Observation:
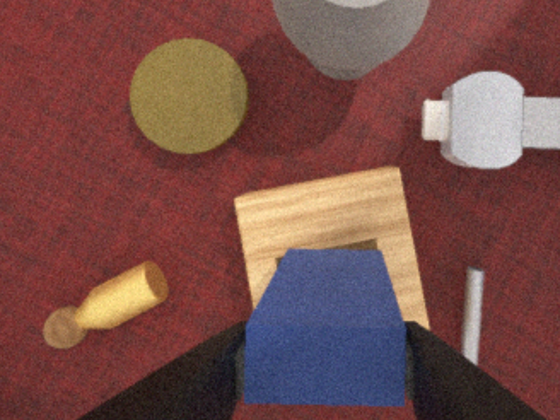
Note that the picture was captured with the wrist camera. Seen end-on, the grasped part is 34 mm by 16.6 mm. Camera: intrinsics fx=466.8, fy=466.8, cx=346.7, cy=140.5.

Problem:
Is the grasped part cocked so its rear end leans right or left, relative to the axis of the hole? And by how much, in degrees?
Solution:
2 degrees left
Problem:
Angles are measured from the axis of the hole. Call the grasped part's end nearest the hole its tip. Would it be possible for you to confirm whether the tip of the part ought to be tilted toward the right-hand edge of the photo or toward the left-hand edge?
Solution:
It ought to be tilted toward the left-hand edge.
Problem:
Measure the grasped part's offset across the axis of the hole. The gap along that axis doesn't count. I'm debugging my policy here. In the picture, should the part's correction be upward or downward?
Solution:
Downward
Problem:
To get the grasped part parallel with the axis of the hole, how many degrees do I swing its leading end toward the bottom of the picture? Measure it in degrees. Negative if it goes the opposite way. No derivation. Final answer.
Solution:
2
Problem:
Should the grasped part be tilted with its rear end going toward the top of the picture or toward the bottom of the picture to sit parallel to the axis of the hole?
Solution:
up
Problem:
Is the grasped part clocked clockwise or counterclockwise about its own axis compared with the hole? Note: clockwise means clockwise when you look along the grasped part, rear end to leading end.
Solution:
clockwise
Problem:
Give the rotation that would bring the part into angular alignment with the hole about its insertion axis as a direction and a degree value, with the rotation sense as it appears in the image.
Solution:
anticlockwise 12 deg
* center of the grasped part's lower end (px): (334, 272)
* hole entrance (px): (330, 275)
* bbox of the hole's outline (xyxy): [275, 238, 386, 313]
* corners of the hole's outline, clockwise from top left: (275, 257), (375, 238), (386, 292), (285, 313)
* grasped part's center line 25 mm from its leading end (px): (332, 294)
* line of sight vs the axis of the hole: 14 degrees
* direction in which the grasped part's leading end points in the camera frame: [0.00, 0.00, 1.00]
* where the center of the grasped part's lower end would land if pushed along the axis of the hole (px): (334, 270)
